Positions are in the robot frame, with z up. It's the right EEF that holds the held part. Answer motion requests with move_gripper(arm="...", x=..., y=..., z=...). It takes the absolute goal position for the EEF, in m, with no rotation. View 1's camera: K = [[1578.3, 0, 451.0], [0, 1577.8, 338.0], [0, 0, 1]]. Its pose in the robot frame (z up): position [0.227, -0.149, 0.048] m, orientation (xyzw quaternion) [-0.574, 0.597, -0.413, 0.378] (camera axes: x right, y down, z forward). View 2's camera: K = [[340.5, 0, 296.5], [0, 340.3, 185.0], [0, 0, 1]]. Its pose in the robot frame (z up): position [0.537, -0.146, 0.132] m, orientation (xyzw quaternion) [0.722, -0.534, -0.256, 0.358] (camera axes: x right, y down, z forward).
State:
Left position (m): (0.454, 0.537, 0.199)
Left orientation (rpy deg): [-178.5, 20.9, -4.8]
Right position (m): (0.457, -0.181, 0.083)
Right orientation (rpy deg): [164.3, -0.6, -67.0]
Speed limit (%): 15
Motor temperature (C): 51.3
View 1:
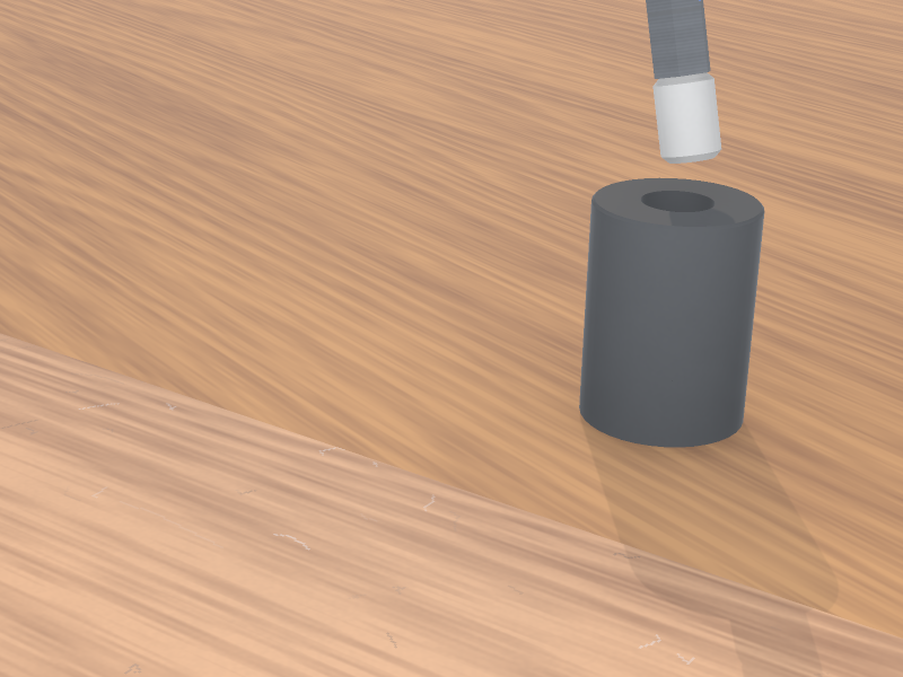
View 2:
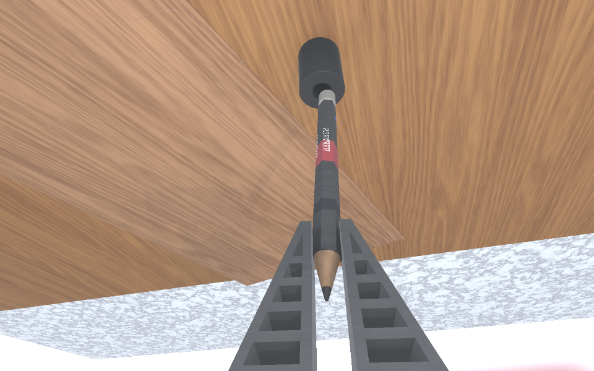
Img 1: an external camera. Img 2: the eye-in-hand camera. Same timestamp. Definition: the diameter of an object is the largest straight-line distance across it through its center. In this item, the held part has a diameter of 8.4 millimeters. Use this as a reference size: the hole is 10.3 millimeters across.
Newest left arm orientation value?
[-178.5, 20.9, -4.8]

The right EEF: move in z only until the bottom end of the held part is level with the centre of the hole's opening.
move_gripper(arm="right", x=0.457, y=-0.181, z=0.077)
